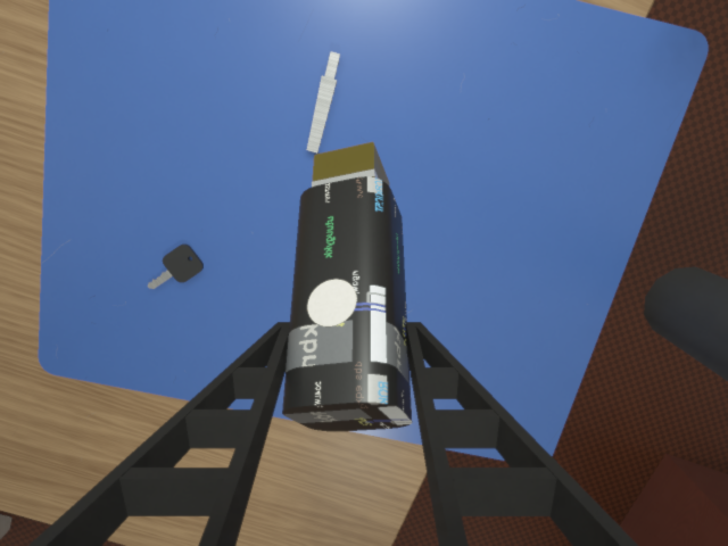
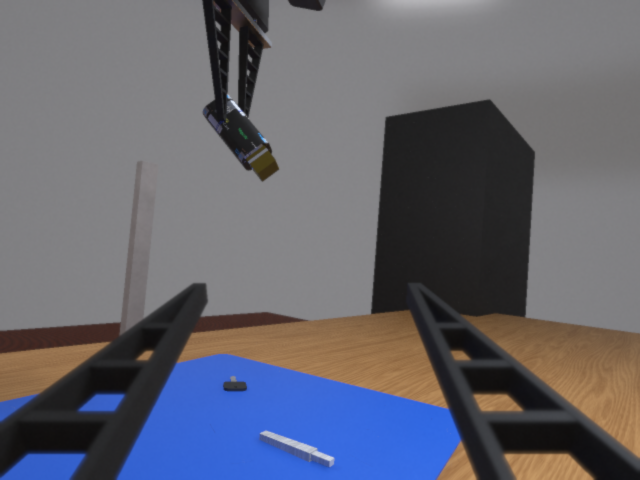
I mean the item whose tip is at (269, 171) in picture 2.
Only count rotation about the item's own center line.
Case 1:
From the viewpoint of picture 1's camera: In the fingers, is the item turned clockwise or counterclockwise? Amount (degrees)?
counterclockwise, 16.8°

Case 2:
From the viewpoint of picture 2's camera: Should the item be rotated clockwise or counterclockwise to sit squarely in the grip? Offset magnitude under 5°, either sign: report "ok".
counterclockwise

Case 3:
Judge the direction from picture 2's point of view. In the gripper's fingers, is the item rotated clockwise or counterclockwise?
clockwise

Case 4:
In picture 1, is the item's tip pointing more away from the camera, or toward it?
away
